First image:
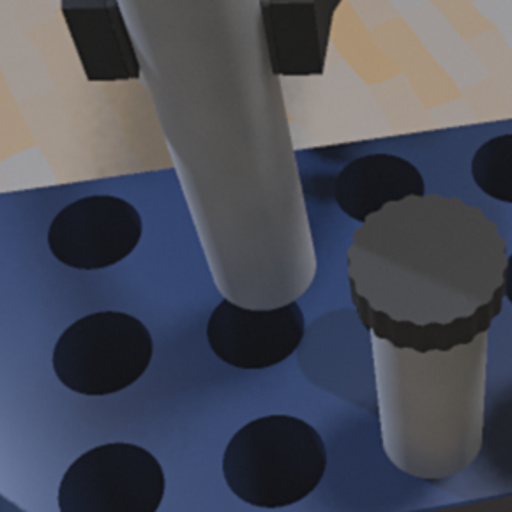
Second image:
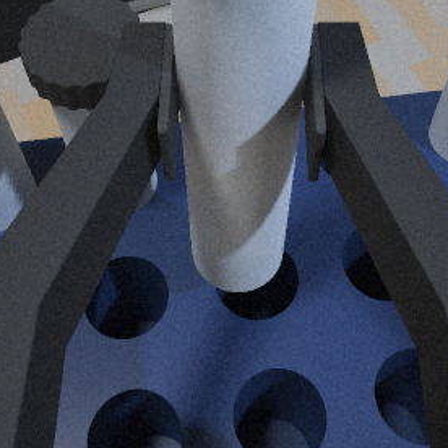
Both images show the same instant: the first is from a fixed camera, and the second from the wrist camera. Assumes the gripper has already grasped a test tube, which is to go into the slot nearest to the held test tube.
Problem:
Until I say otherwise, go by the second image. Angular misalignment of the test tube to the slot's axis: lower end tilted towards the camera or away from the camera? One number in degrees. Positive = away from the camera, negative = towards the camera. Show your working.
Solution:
If it were straight, the test tube would be seen about 24° from end-on
It's seen about 25° from end-on
Its top leans 25 - 24 = 1° away from the camera, so its lower end points towards the camera
Answer: -1
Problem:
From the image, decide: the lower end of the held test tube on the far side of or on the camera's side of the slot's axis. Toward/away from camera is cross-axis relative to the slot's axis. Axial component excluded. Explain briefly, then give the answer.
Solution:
The second image: lower end at [237, 250], slot at [256, 278]
The first image: lower end at [265, 269], slot at [255, 327]
Let g be the gap along the axis, d the offset away from the second image's camera, and s the offset to the right in the second image
s ≈ -5.6 mm
In the second image it looks 7.1 mm out along the axis: 0.37 g + 0.93 d + 0.03 s = 7.1
In the first image it looks 13.1 mm out along the axis: 0.55 g - 0.8 d + 0.23 s = 13.1
Solving: g = 23.8 mm, d = -1.6 mm
Answer: Camera's side
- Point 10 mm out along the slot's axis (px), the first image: [250, 306]
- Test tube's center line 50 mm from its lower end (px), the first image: [227, 131]
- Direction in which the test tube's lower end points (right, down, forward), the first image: [-0.01, 0.47, 0.88]
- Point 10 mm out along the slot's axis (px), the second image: [257, 265]
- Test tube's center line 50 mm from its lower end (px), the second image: [239, 152]
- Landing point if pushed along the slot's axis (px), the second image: [237, 282]
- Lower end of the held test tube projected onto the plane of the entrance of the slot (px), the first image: [277, 321]
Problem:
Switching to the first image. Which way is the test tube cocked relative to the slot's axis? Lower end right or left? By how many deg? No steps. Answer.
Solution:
Right, 1°
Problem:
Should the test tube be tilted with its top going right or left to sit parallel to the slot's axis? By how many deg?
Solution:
Right, 1°
